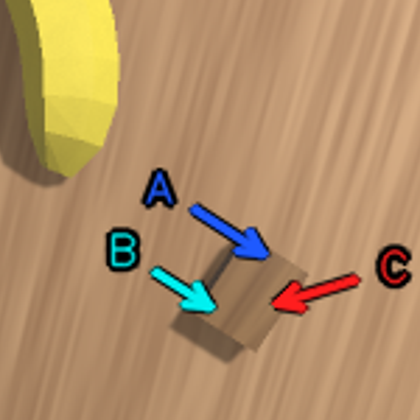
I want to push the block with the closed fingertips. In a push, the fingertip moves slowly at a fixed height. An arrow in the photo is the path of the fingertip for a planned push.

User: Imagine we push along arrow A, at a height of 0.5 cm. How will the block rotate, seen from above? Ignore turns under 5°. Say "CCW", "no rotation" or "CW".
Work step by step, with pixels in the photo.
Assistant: The push goes from (195, 209) to (262, 253).
In the photo, it goes mostly right.
The center of mass is at (248, 291).
The push's line passes above the center of mass.
Pushing right, above the center of mass, turns it clockwise.
Answer: CW
